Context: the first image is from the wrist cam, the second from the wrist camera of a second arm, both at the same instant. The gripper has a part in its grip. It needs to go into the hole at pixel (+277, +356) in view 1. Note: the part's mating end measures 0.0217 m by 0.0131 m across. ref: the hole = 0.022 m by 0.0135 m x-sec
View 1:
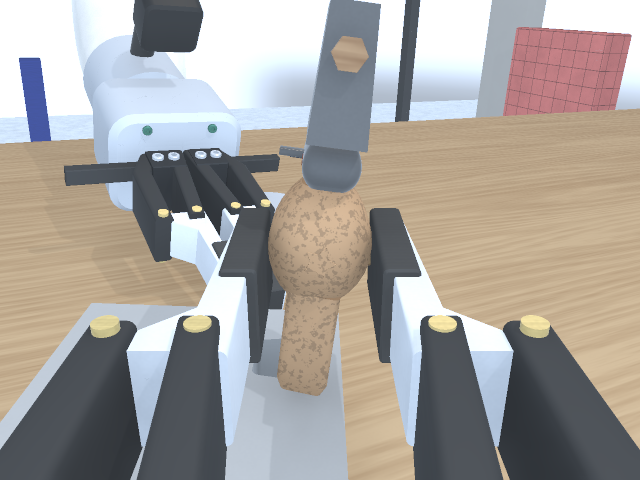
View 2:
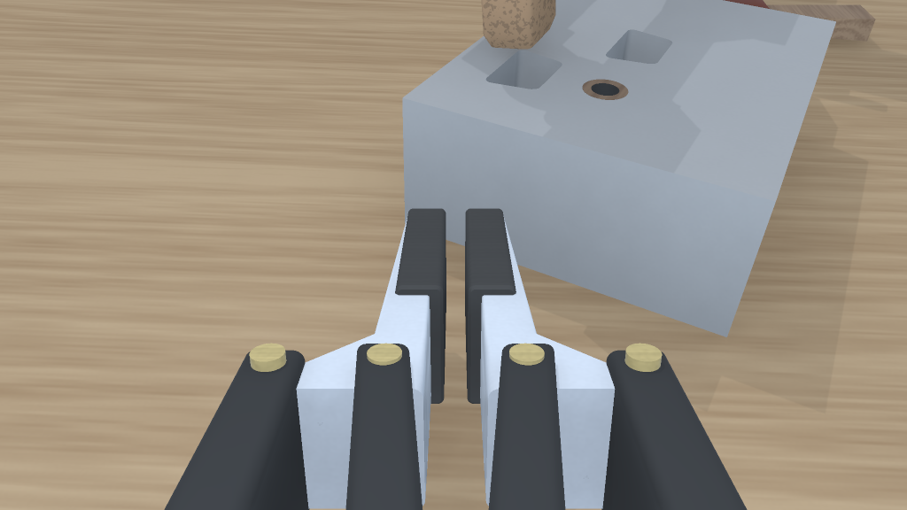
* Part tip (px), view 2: (522, 35)
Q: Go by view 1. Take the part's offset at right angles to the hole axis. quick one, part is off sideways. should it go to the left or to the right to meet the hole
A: to the left
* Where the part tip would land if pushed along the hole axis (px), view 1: (300, 384)
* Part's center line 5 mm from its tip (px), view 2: (521, 17)
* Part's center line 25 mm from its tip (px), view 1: (312, 292)
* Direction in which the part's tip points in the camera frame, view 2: [0.08, 0.77, 0.63]
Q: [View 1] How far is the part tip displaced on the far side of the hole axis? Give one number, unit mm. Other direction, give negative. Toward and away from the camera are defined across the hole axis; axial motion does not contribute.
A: -13.4
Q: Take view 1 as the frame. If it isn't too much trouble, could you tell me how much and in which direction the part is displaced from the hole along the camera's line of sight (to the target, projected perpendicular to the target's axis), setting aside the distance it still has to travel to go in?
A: 13.4 mm toward the camera
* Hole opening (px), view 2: (526, 70)
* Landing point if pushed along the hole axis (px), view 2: (521, 46)
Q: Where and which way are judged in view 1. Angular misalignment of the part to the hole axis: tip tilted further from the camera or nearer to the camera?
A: Nearer
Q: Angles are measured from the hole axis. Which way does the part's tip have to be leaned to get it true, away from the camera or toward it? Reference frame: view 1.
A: Away
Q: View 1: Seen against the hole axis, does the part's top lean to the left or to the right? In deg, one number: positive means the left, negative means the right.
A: -5.3
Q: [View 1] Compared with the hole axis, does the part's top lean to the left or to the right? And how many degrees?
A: Right, 5.3°
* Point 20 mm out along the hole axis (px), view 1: (278, 297)
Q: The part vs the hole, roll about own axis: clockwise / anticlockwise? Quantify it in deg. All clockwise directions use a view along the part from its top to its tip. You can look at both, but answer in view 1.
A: 0.0°
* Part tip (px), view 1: (300, 375)
